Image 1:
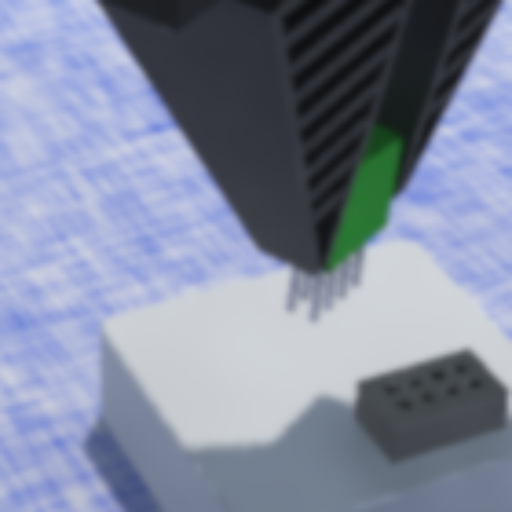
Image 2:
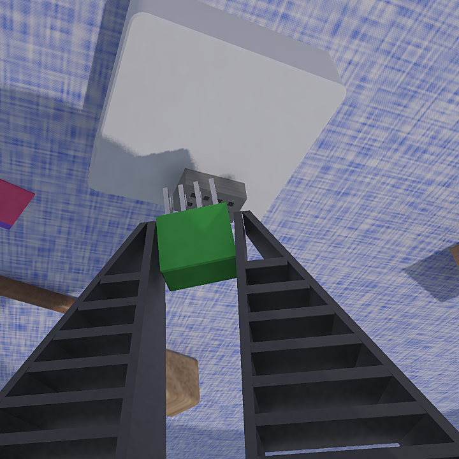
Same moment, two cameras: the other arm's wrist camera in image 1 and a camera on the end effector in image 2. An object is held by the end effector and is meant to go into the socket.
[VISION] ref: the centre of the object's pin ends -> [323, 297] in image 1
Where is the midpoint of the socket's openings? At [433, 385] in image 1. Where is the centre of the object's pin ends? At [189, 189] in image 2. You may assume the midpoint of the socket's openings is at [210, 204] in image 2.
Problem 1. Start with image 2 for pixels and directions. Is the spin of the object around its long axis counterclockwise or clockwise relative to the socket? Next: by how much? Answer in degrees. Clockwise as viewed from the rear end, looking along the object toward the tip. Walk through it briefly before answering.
Across its tip, its midline runs from [165, 194] to [214, 184]
Matched to the socket, that would run from [165, 185] to [213, 193]
So it's rolled about 31° counterclockwise
So: Counterclockwise, 31°
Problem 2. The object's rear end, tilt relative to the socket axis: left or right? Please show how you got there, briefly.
Tip at [189, 189]
20 mm back along its center line: [200, 261]
If it were straight, that would be at [193, 259]
The difference has a component of 7.2 px right
At about 5.0 px/mm, that's 7.2 / 5.0 = 1.4 mm
Its rear end leans asin(1.4 / 20) = 4° that way, so its tip points left
So: Right
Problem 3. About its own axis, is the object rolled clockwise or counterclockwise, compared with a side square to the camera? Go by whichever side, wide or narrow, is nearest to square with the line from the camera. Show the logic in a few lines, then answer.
Across its tip, its midline runs from [165, 194] to [214, 184]
Square to the camera, that would run from [164, 193] to [214, 186]
So it's rolled about 5° counterclockwise
So: Counterclockwise
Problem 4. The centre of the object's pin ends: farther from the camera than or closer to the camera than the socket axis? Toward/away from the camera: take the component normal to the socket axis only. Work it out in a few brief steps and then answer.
Image 2: tip at [189, 189], socket at [210, 204]
Image 1: tip at [323, 297], socket at [433, 385]
Let g be the gap along the axis, d the offset away from image 2's camera, and s the offset to the right in image 2
s ≈ -4.7 mm
In image 2 it looks -3.8 mm out along the axis: 0.72 g + 0.69 d + 0.02 s = -3.8
In image 1 it looks 10.1 mm out along the axis: 0.79 g - 0.34 d + 0.51 s = 10.1
Solving: g = 9.3 mm, d = -15.1 mm
So: Closer
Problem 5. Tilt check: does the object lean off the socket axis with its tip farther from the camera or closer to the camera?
Closer
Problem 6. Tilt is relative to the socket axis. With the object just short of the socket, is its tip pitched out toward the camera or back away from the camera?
Out toward the camera
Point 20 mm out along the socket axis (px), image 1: [442, 258]
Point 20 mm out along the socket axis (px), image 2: [215, 265]
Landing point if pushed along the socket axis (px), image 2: [188, 162]
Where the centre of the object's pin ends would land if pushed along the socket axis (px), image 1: [321, 355]
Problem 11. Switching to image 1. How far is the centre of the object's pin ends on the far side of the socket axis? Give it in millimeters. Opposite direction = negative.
5.0
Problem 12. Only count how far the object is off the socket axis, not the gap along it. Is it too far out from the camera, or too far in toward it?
Too far out from the camera, 5.0 mm.
